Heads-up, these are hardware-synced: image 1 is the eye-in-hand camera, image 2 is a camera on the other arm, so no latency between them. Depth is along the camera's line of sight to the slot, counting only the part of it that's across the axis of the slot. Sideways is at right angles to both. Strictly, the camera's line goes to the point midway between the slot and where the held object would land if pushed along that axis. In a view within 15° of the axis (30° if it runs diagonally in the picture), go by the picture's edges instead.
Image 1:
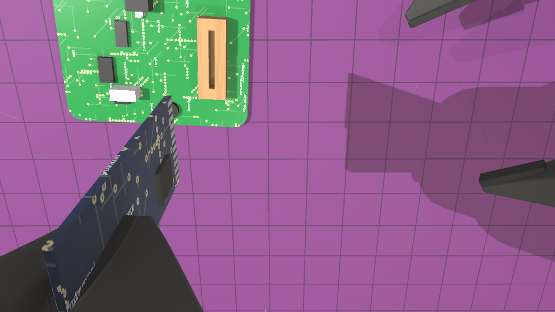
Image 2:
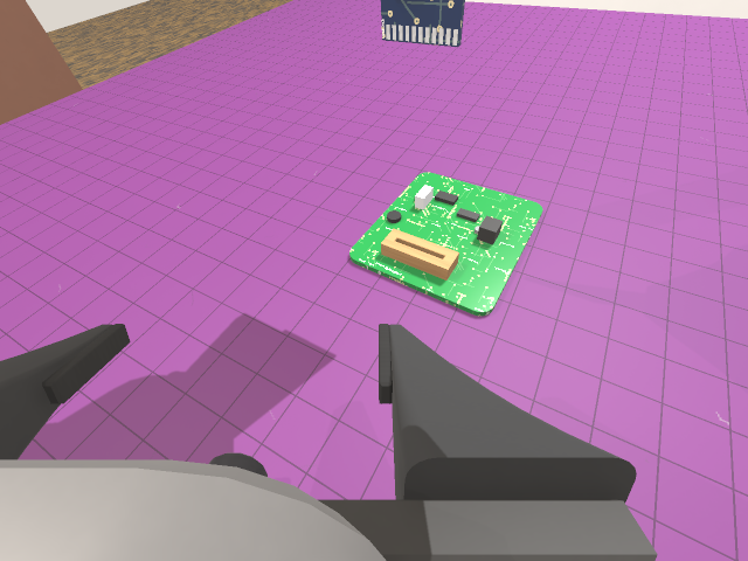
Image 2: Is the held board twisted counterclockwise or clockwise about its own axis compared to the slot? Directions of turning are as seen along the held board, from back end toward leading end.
counterclockwise
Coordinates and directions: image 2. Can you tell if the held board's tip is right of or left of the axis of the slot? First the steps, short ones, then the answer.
Leading end at (420,42), slot at (419,247)
Gap along the axis ≈ 79.0 mm
Pushed straight in, it lands at (414,246)
Its miss has a component of 4.4 px left
Scale that way ≈ 2.27 px/mm
Offset = 4.4 / 2.27 = 1.9 mm
Answer: left
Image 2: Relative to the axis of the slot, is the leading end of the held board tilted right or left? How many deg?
0 degrees
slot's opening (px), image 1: (211,60)
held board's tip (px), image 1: (172,138)
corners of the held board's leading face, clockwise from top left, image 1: (164,95), (171,95), (179,178), (173,178)
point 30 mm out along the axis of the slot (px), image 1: (200,80)
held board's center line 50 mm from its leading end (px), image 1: (98,262)
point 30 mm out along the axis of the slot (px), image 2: (421,191)
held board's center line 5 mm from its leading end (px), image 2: (420,21)
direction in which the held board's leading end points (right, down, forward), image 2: [0.06, 0.68, 0.73]
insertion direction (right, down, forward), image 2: [0.06, 0.65, 0.76]
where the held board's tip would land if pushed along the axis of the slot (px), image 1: (212,65)
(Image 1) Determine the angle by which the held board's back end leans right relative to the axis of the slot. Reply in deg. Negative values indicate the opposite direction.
-1
